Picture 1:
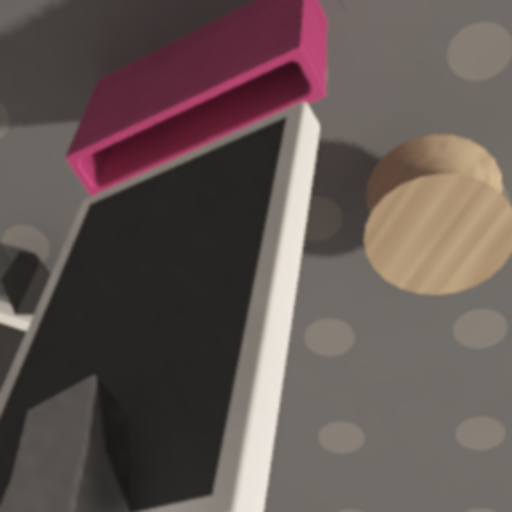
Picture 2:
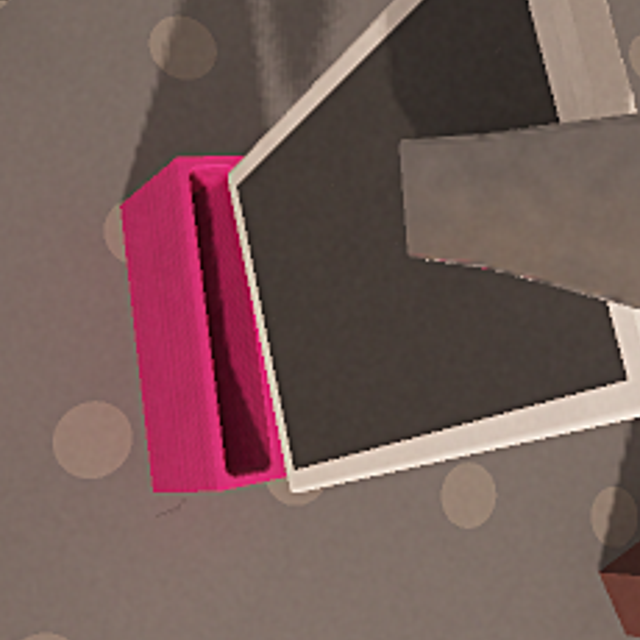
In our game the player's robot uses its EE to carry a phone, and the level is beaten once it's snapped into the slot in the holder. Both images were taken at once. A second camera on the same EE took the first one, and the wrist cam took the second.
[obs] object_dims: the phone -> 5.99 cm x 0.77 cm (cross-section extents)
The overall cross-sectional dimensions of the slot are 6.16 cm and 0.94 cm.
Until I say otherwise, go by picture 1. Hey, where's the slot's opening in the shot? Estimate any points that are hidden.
(188, 128)
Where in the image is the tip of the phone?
(194, 163)
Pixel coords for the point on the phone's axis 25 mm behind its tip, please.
(174, 229)
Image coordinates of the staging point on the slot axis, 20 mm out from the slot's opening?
(178, 169)
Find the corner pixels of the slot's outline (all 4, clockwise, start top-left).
(76, 161), (295, 59), (312, 92), (95, 189)
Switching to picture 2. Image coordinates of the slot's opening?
(231, 316)
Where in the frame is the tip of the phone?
(275, 326)
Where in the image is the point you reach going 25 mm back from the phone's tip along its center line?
(325, 296)
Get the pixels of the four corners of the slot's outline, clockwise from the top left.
(189, 167), (234, 166), (274, 467), (227, 477)
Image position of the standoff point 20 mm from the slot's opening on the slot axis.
(266, 302)
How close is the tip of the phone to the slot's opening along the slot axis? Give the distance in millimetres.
22 mm
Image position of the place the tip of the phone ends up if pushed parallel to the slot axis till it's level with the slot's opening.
(236, 339)
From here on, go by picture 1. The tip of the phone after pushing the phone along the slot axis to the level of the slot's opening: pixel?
(204, 119)
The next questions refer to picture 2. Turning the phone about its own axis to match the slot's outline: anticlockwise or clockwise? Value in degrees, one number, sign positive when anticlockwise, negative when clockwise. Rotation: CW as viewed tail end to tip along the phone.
-2.3
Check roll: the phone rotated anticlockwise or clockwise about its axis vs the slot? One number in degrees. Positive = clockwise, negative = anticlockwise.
-2.3
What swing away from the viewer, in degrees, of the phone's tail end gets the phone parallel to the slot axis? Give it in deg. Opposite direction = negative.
0.3
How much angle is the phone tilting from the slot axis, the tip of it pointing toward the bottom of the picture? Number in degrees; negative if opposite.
4.6
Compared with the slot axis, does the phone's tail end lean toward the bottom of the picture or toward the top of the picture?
up
